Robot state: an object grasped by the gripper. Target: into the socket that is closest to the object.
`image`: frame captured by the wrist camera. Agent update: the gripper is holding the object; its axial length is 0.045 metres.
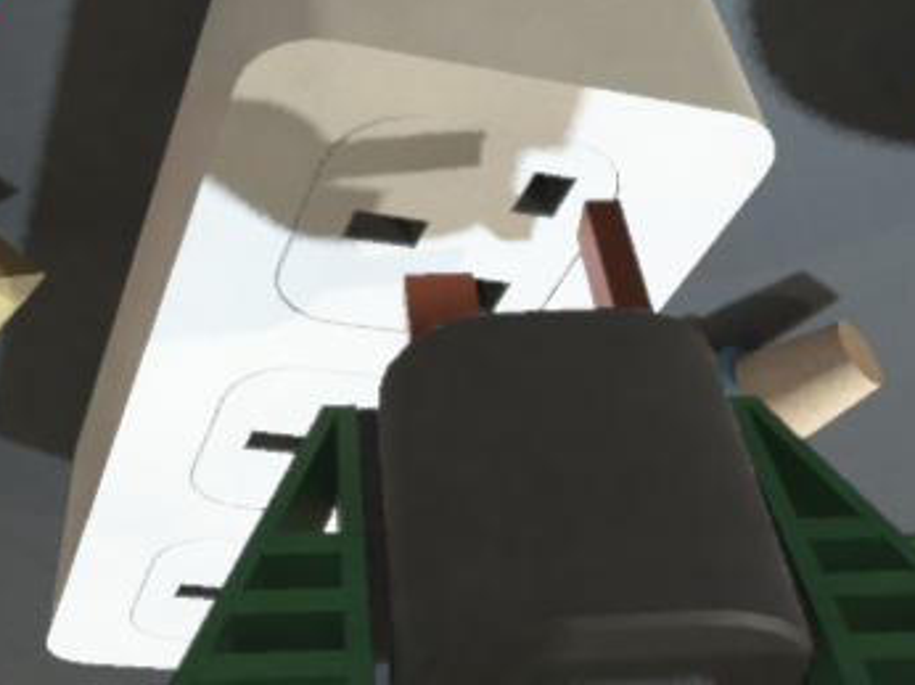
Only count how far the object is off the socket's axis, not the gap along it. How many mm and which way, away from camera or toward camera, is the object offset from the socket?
6.7 mm toward the camera.

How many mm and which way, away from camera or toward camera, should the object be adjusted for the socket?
6.7 mm away from the camera.

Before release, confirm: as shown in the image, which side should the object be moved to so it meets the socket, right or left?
Left

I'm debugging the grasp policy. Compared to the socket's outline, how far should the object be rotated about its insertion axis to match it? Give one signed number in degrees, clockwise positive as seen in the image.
15.2°

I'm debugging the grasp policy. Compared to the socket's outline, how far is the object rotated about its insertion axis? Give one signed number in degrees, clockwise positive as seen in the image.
-15.2°
